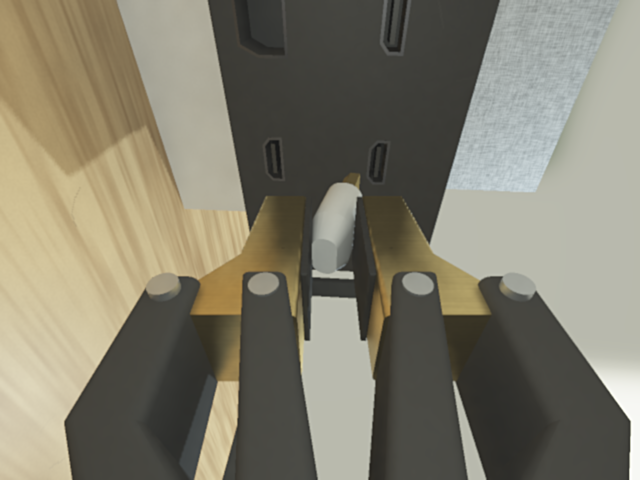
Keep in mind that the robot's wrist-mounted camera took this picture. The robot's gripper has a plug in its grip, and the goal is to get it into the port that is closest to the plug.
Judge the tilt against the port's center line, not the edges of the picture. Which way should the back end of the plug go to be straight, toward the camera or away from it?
Away from the camera, by 2°.
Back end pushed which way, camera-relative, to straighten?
Away from the camera.
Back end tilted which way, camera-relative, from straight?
Toward the camera.
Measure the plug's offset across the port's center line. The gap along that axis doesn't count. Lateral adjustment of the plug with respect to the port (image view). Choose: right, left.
Right
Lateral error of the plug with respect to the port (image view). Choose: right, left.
Left
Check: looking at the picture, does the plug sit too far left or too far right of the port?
Too far left
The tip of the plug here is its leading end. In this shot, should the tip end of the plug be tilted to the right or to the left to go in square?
It should be tilted to the left.
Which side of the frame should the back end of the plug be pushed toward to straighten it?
Right
